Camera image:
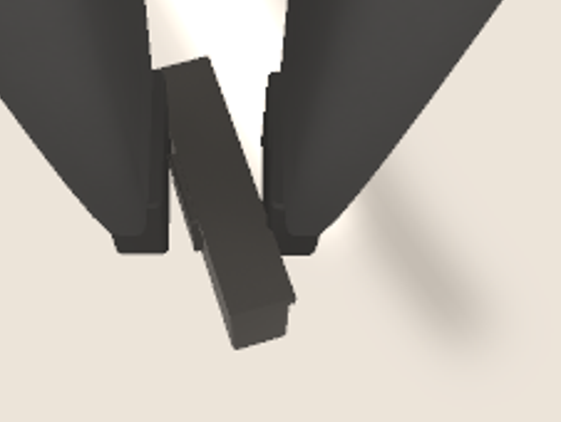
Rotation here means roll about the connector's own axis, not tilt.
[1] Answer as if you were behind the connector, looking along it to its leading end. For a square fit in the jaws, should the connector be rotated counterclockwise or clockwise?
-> Clockwise
